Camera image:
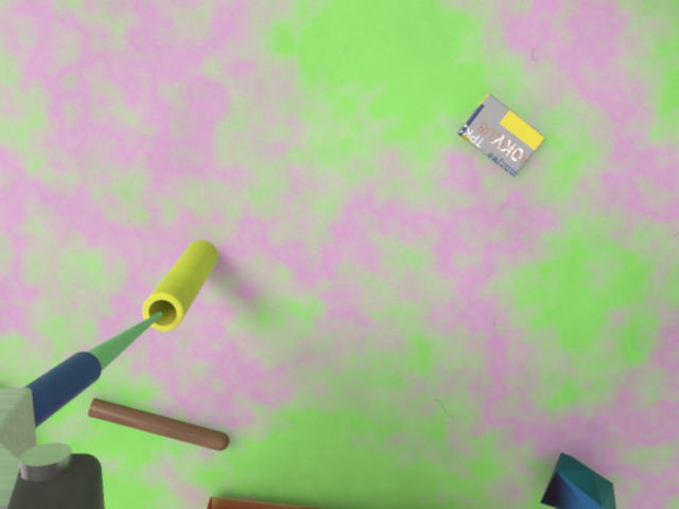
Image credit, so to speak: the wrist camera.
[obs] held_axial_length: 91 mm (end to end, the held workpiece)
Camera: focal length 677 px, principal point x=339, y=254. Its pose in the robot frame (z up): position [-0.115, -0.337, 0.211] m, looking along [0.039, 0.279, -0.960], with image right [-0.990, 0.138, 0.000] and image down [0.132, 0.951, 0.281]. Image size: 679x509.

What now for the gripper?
Tilt the held workpiece's back end 6° to the right and 6° toward the bottom of the picture, pivoting on its tip. Shift the held workpiece 0.8 mm toward the bottom of the picture. Then guide it straight in.
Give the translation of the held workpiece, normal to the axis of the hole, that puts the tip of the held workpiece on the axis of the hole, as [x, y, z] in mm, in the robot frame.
[0.3, 0.8, 0.0]
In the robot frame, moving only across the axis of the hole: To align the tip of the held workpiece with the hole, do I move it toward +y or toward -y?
+y
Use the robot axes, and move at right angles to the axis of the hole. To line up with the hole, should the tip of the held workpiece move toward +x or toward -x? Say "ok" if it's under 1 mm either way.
ok
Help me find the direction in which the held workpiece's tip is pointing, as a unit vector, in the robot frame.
[-0.09, 0.12, -0.99]
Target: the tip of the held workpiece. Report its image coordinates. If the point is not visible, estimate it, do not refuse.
x=160, y=313
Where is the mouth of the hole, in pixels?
x=162, y=312
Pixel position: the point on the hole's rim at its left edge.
x=148, y=312
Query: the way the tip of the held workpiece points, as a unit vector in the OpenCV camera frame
[0.10, -0.17, 0.98]
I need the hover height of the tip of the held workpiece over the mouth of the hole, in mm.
2.7
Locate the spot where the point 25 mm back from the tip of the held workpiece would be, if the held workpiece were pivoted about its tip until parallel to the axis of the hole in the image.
x=130, y=356
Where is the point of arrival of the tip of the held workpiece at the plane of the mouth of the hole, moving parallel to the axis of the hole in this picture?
x=163, y=309
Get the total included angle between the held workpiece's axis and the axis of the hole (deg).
9
